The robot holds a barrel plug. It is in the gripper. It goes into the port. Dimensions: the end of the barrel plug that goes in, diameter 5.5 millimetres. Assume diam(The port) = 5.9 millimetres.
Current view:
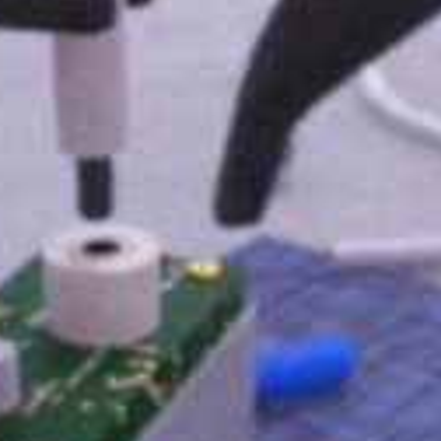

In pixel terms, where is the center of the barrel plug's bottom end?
(96, 217)
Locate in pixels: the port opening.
(101, 247)
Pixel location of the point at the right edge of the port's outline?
(121, 247)
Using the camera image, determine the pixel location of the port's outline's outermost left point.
(81, 248)
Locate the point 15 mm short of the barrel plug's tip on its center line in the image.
(92, 119)
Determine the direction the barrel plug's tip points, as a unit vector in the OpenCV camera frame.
[0.06, 0.88, 0.46]
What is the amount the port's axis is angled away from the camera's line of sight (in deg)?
67
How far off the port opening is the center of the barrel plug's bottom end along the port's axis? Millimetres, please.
4.4 mm
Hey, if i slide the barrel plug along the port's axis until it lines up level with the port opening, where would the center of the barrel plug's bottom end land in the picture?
(96, 244)
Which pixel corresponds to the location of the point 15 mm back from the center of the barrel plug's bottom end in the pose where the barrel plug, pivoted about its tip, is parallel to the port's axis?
(94, 119)
